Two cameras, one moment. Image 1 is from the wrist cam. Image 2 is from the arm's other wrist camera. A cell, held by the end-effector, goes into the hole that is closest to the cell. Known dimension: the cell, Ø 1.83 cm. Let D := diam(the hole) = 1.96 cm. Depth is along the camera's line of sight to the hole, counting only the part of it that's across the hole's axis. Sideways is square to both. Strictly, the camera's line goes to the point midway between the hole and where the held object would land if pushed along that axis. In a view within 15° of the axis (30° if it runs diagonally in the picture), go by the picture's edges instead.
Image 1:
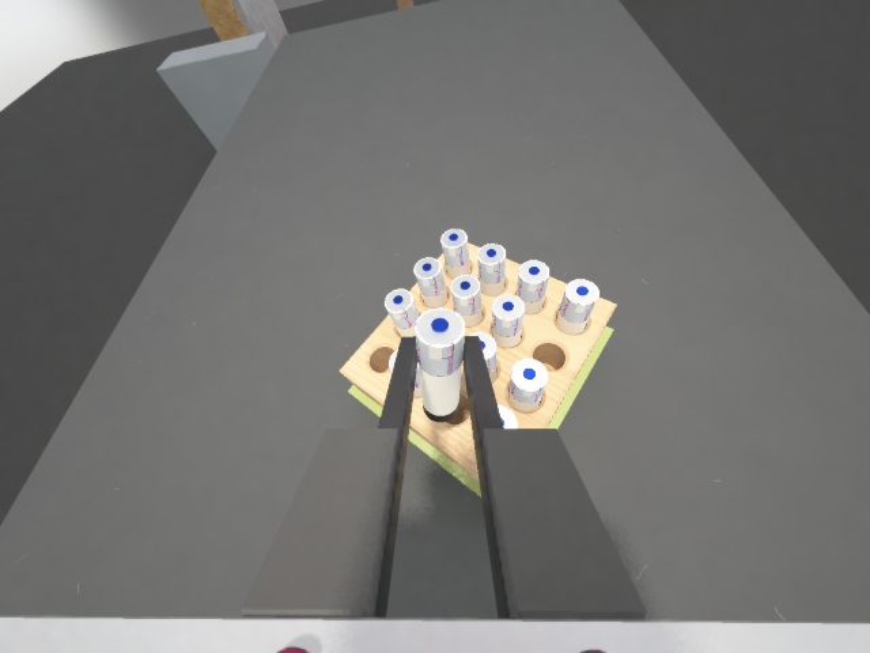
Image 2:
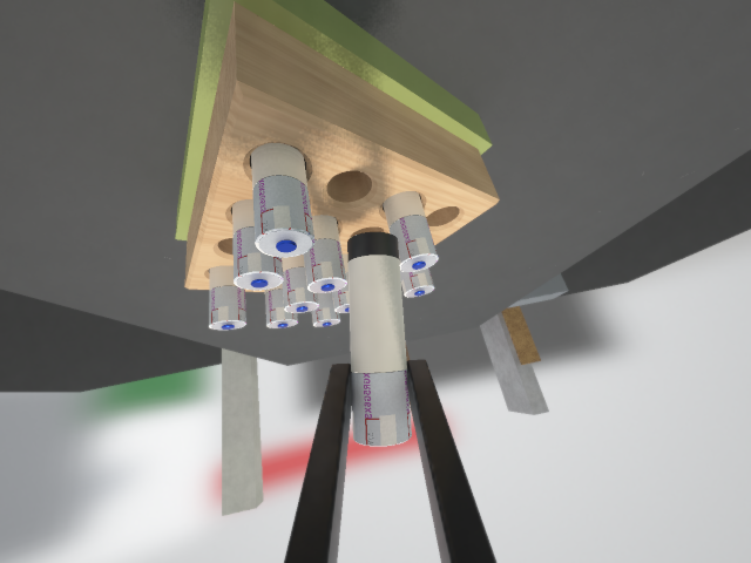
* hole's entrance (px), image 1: (454, 407)
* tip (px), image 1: (440, 405)
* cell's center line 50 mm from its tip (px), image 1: (440, 350)
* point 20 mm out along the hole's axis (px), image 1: (450, 396)
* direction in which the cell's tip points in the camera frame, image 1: [0.02, 0.63, 0.78]
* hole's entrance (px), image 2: (350, 191)
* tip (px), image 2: (372, 240)
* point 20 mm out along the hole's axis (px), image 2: (358, 231)
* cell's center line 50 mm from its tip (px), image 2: (379, 386)
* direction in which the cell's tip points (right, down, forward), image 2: [-0.05, -0.97, 0.22]
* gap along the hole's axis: 29.6 mm
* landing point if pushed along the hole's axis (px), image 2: (358, 176)
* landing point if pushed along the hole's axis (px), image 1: (447, 420)
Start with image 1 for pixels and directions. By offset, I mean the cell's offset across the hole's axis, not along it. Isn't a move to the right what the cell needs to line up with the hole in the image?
Yes
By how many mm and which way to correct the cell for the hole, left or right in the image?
6.7 mm right
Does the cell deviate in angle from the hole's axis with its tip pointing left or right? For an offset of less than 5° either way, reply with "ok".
left
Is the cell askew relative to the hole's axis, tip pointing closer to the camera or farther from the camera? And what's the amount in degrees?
closer, 4.7°
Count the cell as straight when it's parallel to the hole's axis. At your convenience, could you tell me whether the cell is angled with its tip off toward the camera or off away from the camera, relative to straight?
Toward
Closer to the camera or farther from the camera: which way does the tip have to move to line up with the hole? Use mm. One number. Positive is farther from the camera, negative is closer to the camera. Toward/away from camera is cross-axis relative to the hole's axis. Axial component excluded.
+5.7
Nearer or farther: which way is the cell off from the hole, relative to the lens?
Nearer
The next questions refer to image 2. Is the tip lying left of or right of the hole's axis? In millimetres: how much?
right, 4.5 mm
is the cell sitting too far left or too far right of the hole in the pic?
too far right
